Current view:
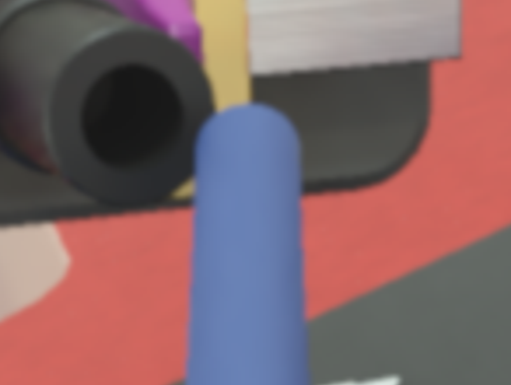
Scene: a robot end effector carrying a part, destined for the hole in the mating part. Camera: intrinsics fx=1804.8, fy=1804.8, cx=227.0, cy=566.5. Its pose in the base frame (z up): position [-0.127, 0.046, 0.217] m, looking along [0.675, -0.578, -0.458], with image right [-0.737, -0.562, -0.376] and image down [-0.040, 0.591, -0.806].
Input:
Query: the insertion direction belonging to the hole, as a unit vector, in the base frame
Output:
[0.84, -0.55, -0.01]
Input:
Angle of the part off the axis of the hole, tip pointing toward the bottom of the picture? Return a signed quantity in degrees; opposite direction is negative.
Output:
-25
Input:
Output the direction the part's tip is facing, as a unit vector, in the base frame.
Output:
[0.53, -0.83, 0.17]
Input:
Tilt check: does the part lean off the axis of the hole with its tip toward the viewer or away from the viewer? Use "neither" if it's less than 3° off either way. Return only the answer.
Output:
away
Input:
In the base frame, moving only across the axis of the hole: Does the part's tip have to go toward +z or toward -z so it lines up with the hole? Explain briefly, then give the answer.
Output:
Move toward the bottom of the picture ≈ 1.9 mm, along [0.42, 0.64, -0.64]
Move away from the viewer ≈ -8.4 mm, along [-0.36, -0.53, -0.77]
z: 1.9 × -0.64 + -8.4 × -0.77 = 5.3 mm
Final answer: +z
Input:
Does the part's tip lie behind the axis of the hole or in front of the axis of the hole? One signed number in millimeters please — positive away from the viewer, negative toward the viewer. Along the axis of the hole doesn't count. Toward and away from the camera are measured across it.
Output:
8.4
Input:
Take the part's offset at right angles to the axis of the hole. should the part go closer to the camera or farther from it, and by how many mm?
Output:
closer to the camera, 8.4 mm
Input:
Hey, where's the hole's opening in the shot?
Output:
(132, 118)
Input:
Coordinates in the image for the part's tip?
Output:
(247, 151)
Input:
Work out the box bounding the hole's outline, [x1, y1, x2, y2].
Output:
[80, 63, 183, 172]
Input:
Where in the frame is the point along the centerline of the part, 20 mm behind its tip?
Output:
(247, 265)
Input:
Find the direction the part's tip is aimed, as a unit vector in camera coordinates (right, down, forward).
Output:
[0.01, -0.65, 0.76]
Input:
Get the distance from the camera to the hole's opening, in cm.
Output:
17.7 cm
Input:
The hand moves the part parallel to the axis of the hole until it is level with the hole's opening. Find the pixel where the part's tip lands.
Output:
(216, 136)
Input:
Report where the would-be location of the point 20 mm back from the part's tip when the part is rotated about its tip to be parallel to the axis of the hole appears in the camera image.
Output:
(324, 187)
